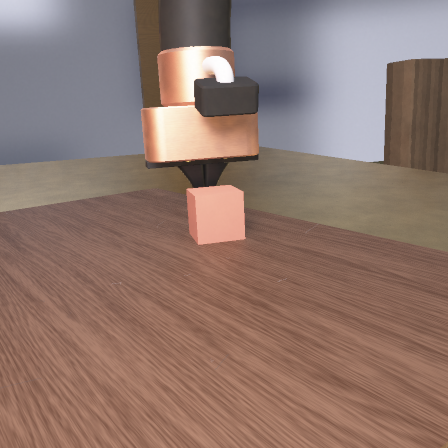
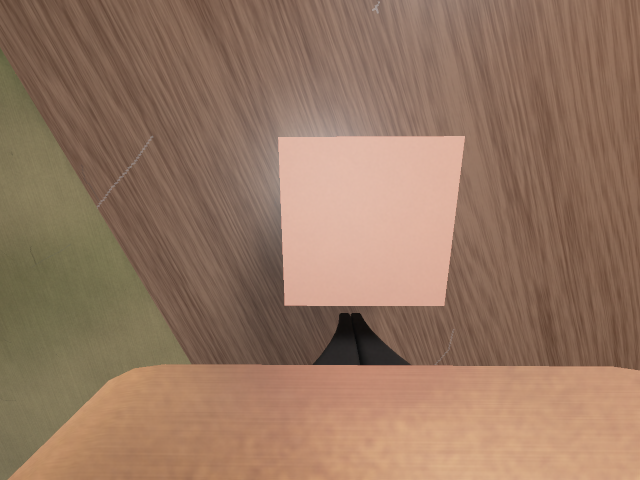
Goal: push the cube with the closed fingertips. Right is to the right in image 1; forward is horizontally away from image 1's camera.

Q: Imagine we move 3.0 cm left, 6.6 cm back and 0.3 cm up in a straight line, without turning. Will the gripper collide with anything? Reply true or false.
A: true
